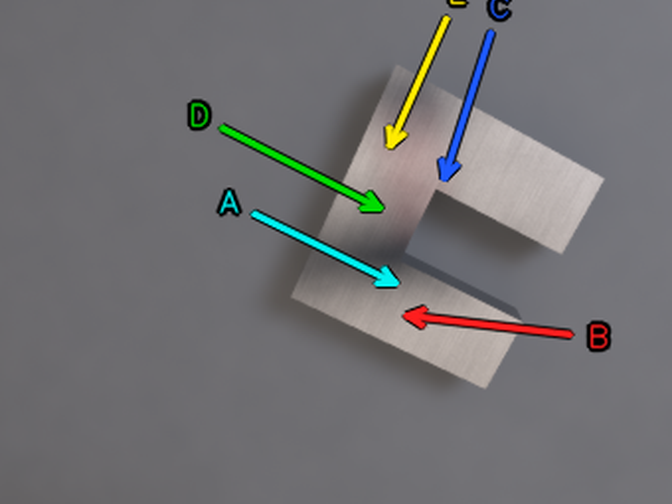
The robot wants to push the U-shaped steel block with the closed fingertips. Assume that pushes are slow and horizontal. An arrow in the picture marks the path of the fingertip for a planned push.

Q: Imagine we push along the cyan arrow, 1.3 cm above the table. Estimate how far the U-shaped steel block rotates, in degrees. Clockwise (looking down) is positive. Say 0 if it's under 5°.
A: -30
